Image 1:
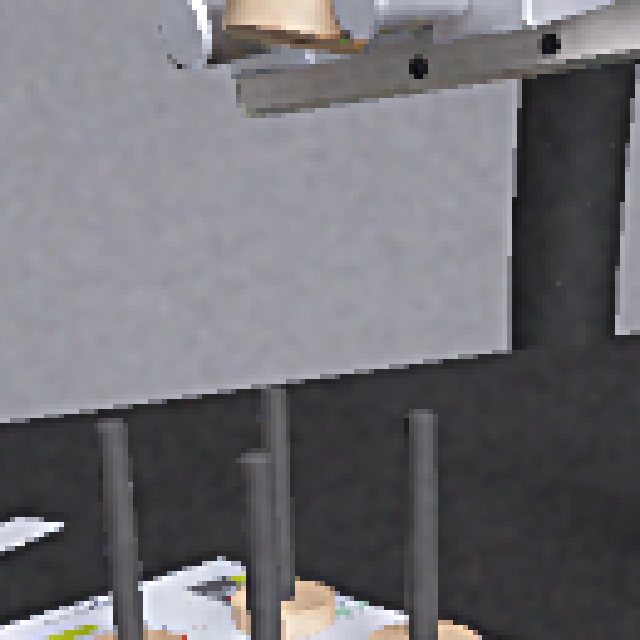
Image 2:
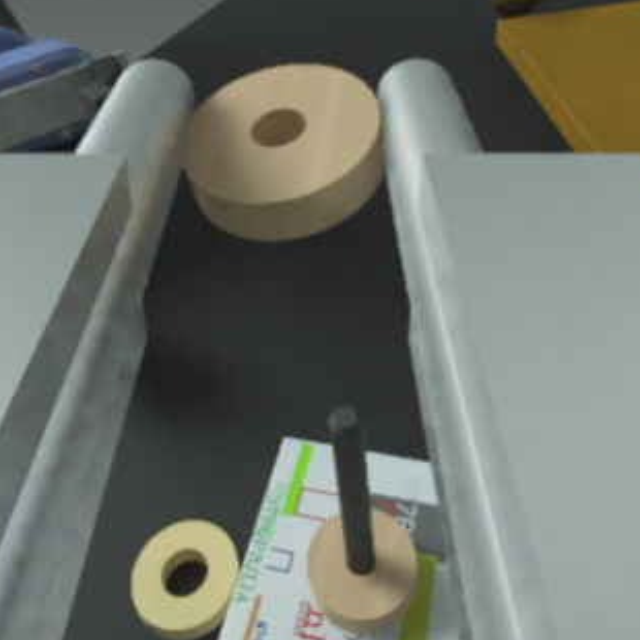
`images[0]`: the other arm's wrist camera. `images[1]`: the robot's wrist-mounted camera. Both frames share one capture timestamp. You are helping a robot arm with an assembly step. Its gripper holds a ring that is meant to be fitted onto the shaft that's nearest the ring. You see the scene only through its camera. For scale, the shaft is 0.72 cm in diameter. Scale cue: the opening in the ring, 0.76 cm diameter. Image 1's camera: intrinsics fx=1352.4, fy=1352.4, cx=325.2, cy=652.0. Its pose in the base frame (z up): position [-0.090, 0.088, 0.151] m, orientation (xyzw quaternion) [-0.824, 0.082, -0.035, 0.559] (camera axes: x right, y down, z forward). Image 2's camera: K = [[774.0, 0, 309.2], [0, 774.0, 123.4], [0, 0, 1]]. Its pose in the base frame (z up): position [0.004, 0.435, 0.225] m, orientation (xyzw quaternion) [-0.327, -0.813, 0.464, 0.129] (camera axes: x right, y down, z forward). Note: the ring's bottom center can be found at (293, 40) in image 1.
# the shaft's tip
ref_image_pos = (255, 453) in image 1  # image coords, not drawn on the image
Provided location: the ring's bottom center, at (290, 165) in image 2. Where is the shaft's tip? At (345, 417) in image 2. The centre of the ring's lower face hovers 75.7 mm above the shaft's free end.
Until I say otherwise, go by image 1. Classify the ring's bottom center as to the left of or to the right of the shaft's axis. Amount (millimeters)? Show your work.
Bottom at (293, 40), shaft at (255, 453)
Gap along the axis ≈ 75.7 mm
Pushed straight on, it lands at (308, 438)
Its miss has a component of 53.6 px to the right
Scale that way ≈ 4.89 px/mm
Offset = 53.6 / 4.89 = 11.0 mm
=> 11.0 mm right
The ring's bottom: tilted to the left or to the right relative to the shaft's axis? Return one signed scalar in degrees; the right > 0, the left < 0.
-10
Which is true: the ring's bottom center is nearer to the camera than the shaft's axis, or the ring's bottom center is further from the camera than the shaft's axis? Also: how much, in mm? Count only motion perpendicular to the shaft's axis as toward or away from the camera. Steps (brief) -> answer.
Image 1: bottom at (293, 40), shaft at (255, 453)
Image 2: bottom at (290, 165), shaft at (345, 417)
Let g be the gap along the axis, d the offset away from image 1's camera, and s the offset to the right in image 1
s ≈ 11.0 mm
In image 1 it looks 76.1 mm out along the axis: 0.97 g + 0.23 d = 76.1
In image 2 it looks 33.2 mm out along the axis: 0.6 g - 0.69 d - 0.4 s = 33.2
Solving: g = 75.8 mm, d = 11.4 mm
=> 11.4 mm further
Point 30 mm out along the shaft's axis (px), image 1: (247, 300)
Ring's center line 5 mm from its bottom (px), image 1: (296, 11)
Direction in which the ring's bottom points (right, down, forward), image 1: [-0.13, 0.94, 0.30]
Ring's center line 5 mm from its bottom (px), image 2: (282, 139)
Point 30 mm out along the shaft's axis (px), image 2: (334, 315)
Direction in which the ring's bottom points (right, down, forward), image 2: [0.20, 0.74, 0.64]
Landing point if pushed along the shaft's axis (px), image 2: (332, 486)
